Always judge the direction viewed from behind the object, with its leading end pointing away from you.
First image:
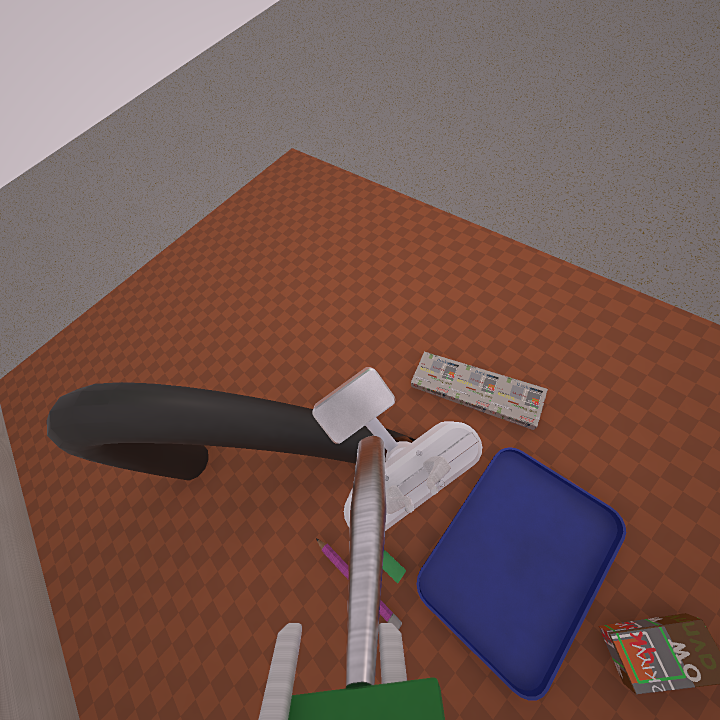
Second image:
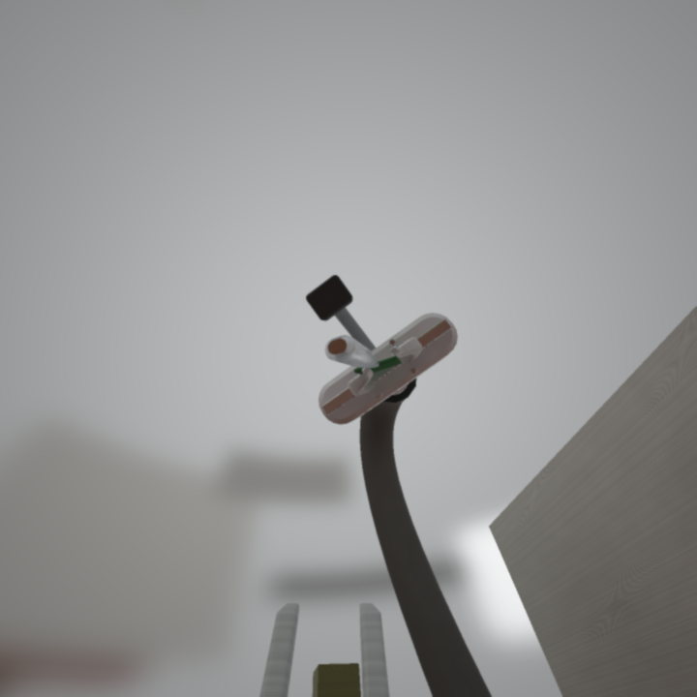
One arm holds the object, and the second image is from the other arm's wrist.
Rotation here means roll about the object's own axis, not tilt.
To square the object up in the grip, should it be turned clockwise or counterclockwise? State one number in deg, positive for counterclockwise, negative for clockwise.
-18
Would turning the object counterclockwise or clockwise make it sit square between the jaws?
clockwise
